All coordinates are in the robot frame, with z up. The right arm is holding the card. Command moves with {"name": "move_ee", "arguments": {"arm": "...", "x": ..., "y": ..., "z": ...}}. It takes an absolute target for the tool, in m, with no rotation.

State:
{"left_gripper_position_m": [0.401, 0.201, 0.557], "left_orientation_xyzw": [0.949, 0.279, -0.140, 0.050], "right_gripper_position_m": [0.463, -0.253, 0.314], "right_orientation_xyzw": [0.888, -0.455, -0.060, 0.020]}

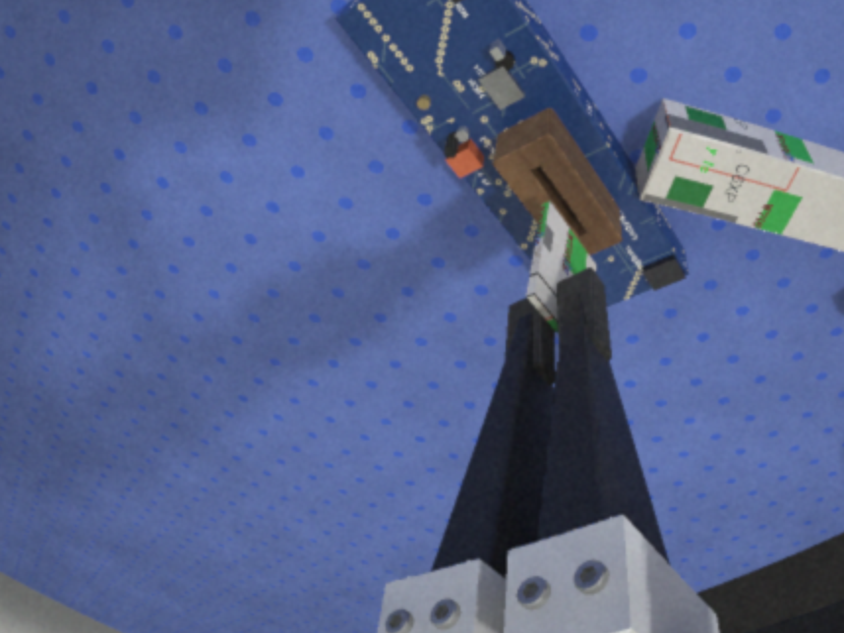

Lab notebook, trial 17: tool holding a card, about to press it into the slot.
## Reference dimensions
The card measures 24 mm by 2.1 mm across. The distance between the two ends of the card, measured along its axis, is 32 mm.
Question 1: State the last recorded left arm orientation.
[0.949, 0.279, -0.140, 0.050]
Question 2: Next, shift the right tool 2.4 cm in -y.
{"name": "move_ee", "arguments": {"arm": "right", "x": 0.463, "y": -0.277, "z": 0.314}}
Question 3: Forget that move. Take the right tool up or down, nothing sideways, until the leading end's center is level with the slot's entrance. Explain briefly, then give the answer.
Now at [0.463, -0.253, 0.314]
Move by [0.000, 0.000, -0.007]
x: 0.463 + 0.000 = 0.463
y: -0.253 + 0.000 = -0.253
z: 0.314 - 0.007 = 0.307
So: {"name": "move_ee", "arguments": {"arm": "right", "x": 0.463, "y": -0.253, "z": 0.307}}
